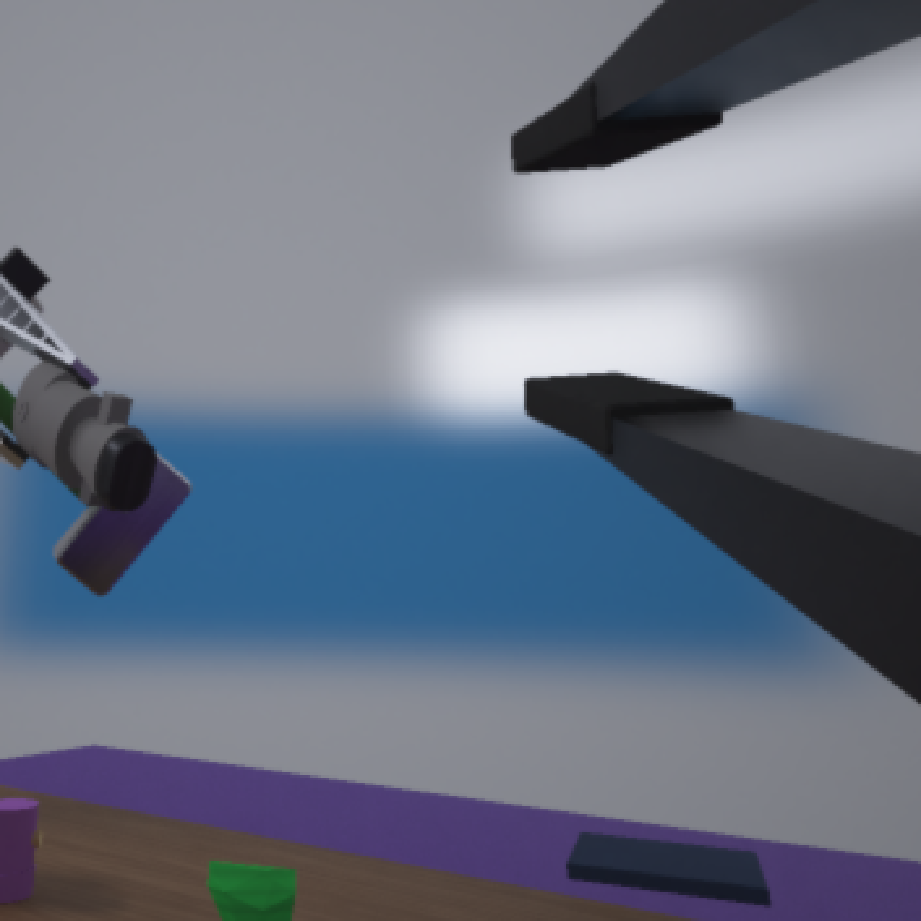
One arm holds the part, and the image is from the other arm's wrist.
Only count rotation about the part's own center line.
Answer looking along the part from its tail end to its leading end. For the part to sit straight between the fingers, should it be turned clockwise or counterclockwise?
counterclockwise
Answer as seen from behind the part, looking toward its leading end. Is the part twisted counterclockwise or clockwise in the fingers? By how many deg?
clockwise, 31.9°
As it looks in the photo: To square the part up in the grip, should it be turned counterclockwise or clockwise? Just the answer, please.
clockwise
